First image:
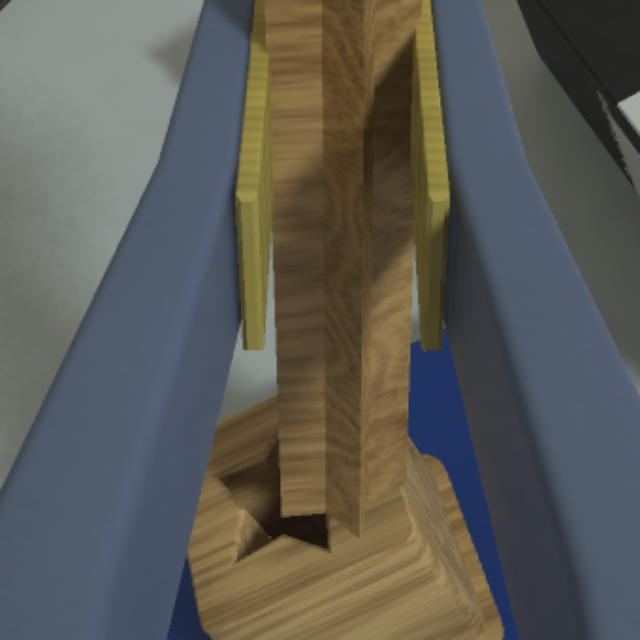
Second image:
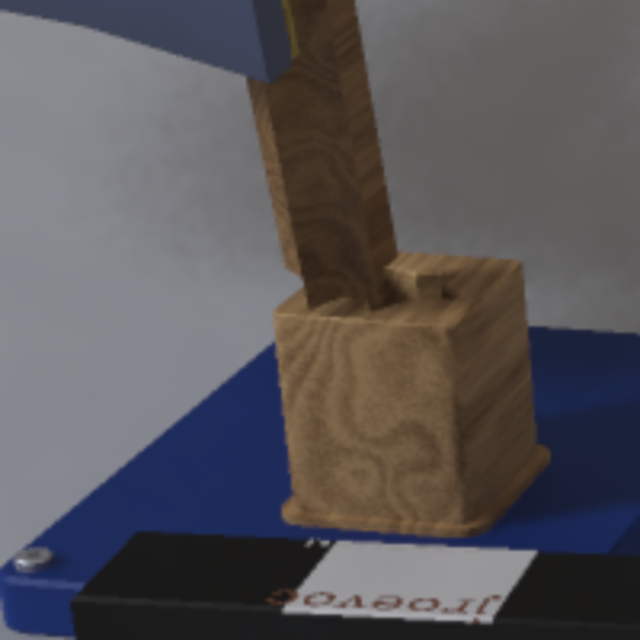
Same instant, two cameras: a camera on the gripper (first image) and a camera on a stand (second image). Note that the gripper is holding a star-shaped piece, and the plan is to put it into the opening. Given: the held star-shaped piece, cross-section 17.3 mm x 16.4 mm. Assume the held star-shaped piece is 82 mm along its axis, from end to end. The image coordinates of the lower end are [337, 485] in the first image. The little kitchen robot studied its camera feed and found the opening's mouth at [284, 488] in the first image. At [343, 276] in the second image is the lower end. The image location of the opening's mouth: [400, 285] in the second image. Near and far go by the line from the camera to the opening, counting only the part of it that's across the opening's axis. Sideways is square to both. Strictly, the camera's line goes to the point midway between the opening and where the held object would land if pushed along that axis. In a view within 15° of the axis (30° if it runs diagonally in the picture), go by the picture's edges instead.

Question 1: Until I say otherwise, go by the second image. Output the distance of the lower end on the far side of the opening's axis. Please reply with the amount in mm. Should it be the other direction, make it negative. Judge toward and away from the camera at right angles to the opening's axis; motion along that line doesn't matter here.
-5
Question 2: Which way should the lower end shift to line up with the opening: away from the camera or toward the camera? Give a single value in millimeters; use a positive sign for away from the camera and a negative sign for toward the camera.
5
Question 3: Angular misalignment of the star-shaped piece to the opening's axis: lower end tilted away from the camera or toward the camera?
Away
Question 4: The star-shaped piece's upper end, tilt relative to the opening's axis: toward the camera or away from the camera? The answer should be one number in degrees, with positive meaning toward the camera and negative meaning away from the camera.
24
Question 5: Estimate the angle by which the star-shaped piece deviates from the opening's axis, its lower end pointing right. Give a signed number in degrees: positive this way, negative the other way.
3
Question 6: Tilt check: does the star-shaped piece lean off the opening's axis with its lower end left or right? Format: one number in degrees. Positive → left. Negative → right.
-3
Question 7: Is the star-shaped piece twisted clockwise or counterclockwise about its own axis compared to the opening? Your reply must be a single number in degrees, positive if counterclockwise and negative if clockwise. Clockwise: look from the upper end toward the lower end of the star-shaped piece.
-14
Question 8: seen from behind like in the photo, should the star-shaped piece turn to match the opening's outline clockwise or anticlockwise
anticlockwise
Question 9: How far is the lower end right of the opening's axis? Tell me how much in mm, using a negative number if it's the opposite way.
-9
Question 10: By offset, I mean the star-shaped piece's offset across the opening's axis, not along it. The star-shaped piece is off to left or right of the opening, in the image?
Left
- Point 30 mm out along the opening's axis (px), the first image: [194, 380]
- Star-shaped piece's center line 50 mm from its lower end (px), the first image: [337, 192]
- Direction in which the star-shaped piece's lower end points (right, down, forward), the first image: [0.00, 0.86, 0.51]
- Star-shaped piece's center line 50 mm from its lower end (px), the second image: [295, 25]
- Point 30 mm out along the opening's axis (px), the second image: [383, 103]
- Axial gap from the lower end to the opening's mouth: 4 mm
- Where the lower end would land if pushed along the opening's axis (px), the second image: [345, 300]
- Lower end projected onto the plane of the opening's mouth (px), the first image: [348, 499]
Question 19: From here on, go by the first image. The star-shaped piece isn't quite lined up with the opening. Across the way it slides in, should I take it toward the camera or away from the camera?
away
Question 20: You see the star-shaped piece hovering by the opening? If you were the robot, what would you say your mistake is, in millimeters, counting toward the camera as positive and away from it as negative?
+8 mm
